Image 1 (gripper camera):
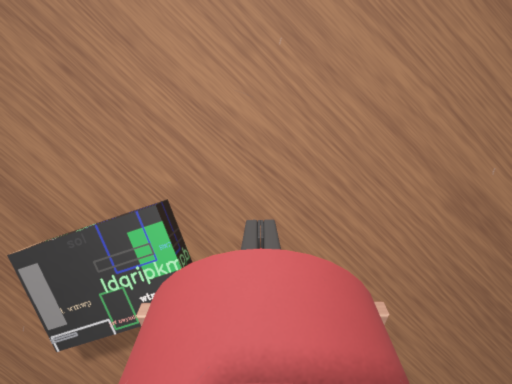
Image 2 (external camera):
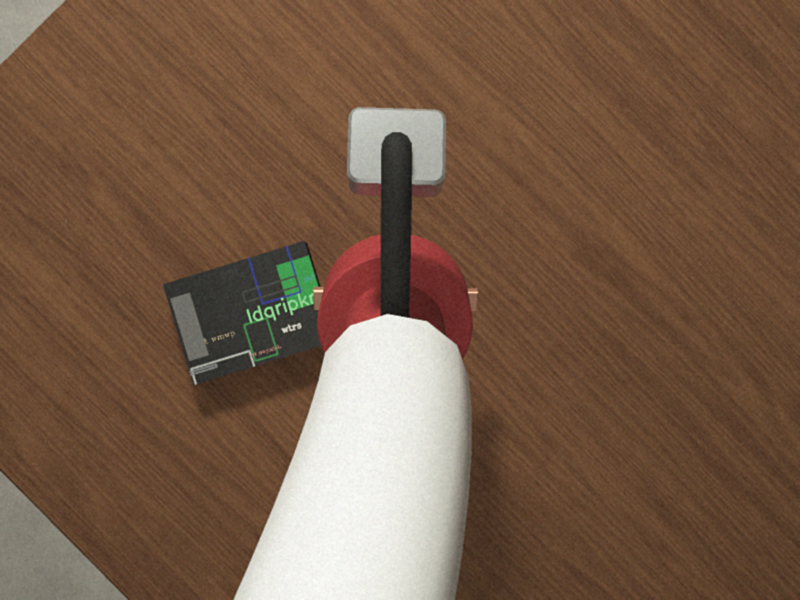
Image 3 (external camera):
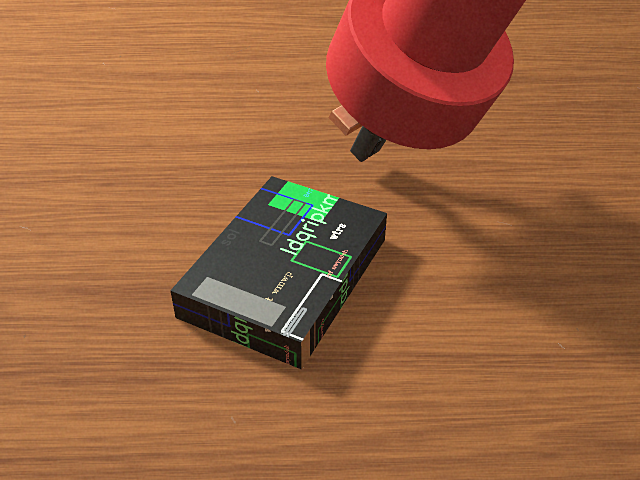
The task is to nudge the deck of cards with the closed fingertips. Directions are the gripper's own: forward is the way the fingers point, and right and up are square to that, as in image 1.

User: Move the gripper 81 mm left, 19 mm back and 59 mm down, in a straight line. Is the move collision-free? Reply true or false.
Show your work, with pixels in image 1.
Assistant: Path of the gripper's tip: [260, 226] to [138, 316]
Height above the table: 13 mm to 7 mm
After 43 mm, a finger hits the deck of cards at [187, 286].
Answer: false
